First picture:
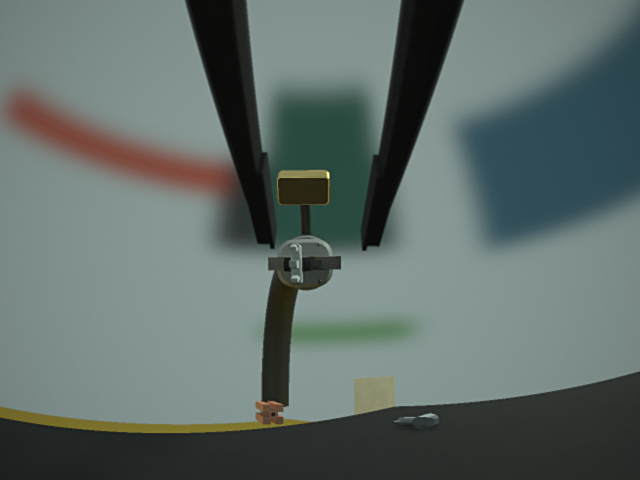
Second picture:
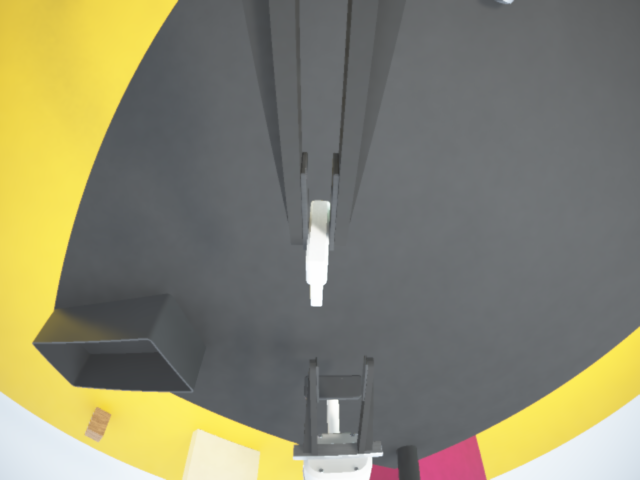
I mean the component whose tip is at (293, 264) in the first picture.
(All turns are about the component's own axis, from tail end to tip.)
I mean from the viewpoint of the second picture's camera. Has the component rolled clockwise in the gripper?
Yes

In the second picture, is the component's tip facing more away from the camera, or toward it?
Away

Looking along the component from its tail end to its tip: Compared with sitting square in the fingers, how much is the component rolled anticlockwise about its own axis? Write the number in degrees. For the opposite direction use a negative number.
-2

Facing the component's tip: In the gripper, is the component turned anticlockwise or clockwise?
Anticlockwise
